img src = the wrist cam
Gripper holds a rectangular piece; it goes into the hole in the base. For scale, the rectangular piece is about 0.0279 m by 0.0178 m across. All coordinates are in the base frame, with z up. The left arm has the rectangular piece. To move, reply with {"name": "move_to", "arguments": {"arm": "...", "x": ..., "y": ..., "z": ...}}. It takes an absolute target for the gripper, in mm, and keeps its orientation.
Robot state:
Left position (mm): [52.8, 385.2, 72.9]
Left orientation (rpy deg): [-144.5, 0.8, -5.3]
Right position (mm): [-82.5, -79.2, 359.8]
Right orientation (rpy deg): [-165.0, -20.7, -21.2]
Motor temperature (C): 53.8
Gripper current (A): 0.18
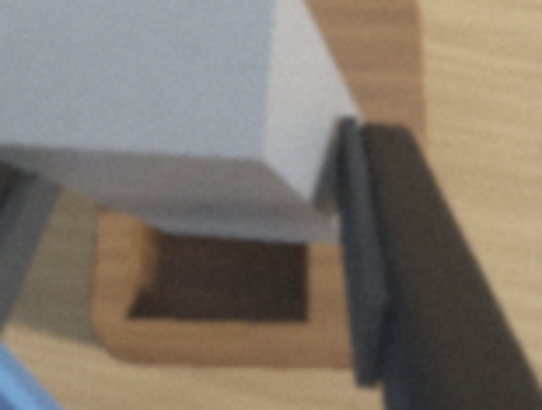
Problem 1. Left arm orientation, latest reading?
[-144.5, 0.8, -5.3]
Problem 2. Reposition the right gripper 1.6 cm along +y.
{"name": "move_to", "arguments": {"arm": "right", "x": -82.5, "y": -63.2, "z": 359.8}}
